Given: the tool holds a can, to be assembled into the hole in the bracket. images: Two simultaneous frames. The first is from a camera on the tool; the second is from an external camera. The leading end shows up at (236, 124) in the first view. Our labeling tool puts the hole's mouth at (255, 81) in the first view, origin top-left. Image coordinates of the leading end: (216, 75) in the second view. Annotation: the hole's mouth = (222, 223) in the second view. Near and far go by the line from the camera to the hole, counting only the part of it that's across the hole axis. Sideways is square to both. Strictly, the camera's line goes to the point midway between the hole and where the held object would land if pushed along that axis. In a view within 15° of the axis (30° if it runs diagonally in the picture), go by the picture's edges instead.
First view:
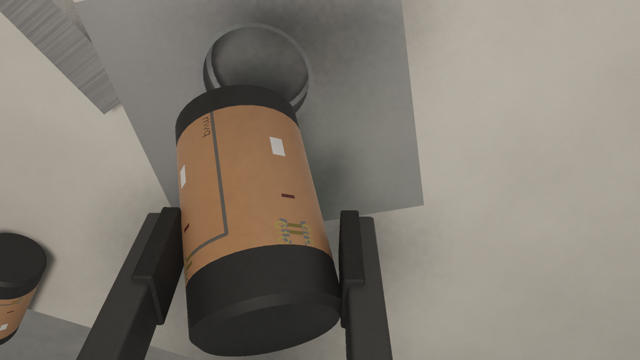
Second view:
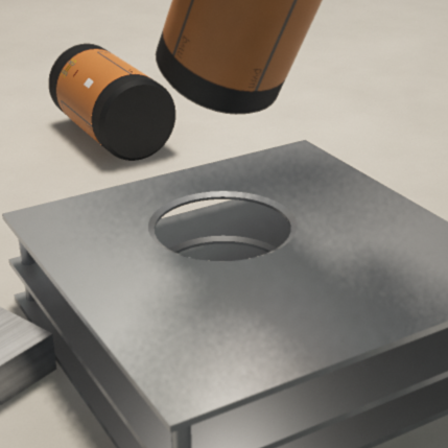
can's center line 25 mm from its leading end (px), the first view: (246, 184)
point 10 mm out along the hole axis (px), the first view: (252, 90)
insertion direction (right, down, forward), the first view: [0.01, -0.56, 0.83]
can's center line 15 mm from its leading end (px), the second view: (231, 36)
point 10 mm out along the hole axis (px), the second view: (222, 196)
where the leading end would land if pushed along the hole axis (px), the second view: (217, 217)
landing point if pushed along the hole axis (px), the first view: (254, 70)
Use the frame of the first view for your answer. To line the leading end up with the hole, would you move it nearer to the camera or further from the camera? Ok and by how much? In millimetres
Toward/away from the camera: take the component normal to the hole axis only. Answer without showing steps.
4.6 mm further
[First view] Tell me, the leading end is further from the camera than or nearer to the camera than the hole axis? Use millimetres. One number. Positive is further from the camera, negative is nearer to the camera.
-4.6
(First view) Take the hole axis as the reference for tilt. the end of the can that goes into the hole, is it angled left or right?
left
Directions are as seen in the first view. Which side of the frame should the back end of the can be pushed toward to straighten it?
Left
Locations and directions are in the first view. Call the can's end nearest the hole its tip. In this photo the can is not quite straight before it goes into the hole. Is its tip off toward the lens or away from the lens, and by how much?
Toward the lens, 16°
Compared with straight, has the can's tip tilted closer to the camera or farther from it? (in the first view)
Closer to the camera.
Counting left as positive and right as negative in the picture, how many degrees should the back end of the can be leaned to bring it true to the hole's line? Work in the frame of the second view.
19°
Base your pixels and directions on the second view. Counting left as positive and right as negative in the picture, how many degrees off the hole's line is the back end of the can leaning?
-19°
